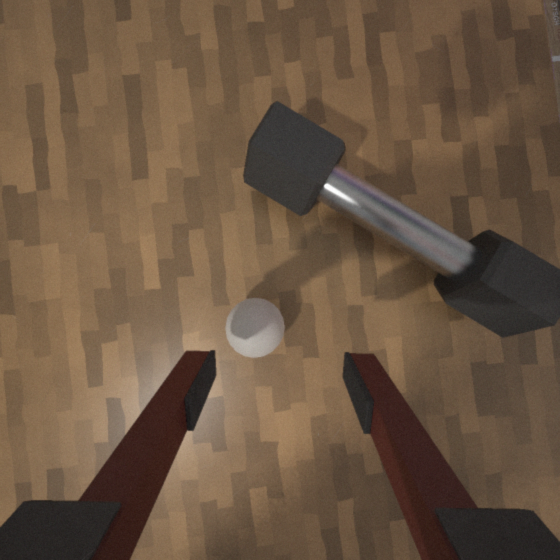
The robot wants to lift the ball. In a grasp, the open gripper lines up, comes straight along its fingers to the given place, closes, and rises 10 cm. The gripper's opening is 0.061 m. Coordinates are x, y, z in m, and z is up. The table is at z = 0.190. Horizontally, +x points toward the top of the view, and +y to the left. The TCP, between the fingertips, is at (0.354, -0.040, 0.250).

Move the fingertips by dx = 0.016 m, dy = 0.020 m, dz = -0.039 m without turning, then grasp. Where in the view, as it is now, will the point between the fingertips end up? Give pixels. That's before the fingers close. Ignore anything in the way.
(249, 319)

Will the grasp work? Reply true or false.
true

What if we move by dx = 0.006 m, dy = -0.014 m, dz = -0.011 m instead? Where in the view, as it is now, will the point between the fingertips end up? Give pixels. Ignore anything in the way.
(306, 345)

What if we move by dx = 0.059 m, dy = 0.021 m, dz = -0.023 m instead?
(244, 247)

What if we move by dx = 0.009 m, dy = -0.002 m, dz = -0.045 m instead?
(282, 328)
